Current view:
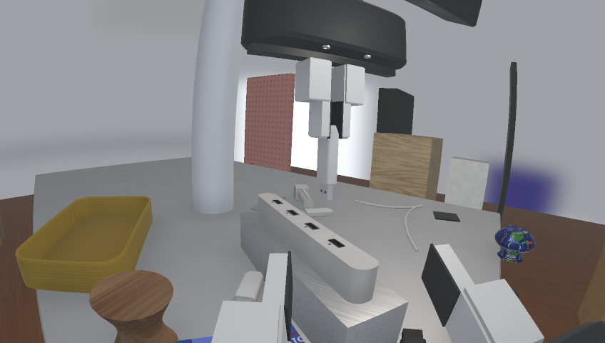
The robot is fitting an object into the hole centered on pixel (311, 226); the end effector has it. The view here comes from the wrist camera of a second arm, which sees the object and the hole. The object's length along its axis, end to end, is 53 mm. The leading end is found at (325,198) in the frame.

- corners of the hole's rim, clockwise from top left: (304,223), (310,222), (318,228), (313,229)
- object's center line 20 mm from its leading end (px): (326,171)
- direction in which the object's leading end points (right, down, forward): [-0.03, 0.99, 0.15]
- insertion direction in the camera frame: [-0.05, 0.98, 0.18]
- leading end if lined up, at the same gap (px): (313,201)
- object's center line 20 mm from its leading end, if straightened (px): (327,171)
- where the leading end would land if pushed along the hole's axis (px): (323,223)

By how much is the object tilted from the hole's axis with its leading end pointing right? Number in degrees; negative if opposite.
1.1

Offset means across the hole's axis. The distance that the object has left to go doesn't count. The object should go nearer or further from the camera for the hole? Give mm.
Nearer, 8.0 mm.

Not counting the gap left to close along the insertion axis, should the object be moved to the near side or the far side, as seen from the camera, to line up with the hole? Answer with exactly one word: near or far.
near

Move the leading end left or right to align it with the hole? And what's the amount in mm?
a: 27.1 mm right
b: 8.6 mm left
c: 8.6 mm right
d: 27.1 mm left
b

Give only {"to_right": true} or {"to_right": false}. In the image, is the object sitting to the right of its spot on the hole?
{"to_right": true}

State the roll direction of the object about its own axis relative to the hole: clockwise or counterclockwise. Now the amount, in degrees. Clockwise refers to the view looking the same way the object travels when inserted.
Hard to tell from this view: probably between 11.0 degrees clockwise and 18.0 degrees counterclockwise. I'd look again from closer, or from another side.

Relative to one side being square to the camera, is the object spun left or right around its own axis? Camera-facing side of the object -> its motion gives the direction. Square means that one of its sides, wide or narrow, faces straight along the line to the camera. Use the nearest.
right

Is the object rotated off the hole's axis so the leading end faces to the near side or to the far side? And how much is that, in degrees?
1.8 degrees to the near side
